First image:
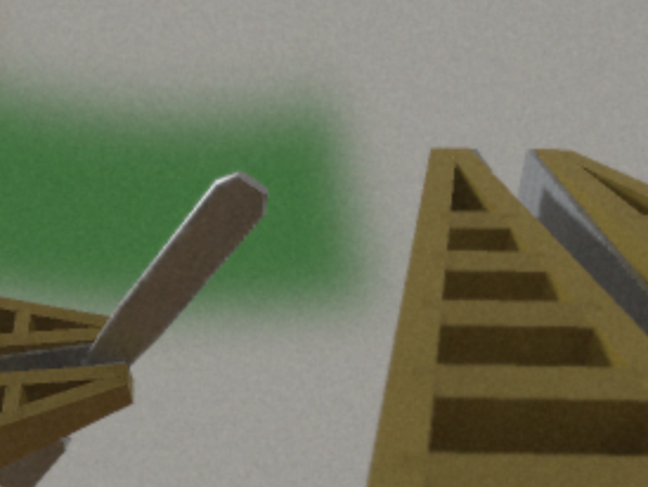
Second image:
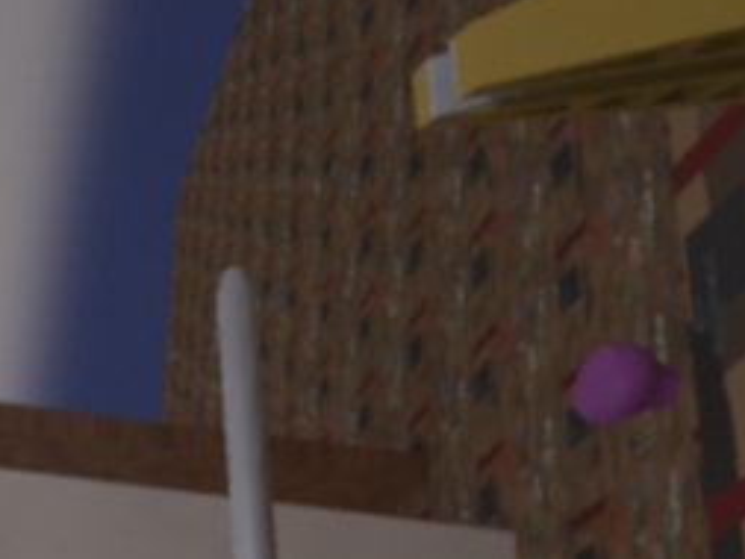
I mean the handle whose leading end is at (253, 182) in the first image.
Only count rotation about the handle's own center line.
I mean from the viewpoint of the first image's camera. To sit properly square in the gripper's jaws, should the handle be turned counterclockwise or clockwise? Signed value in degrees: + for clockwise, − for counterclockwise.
-19.0
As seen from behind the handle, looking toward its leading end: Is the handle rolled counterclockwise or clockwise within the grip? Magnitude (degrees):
counterclockwise, 19.0 degrees
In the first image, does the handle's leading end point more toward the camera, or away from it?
toward
